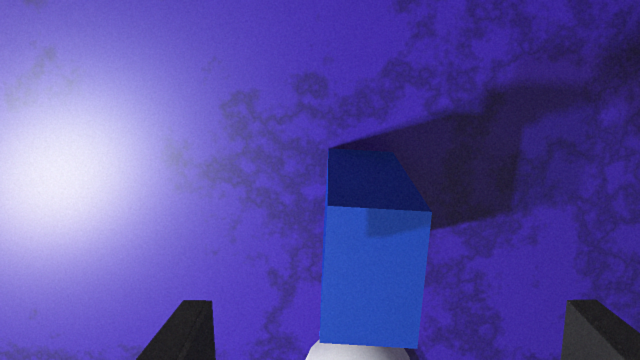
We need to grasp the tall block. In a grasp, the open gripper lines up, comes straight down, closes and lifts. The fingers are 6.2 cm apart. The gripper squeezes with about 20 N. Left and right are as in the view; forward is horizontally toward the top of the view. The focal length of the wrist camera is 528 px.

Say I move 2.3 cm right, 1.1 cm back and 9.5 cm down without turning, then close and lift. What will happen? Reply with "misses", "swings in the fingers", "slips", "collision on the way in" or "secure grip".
collision on the way in
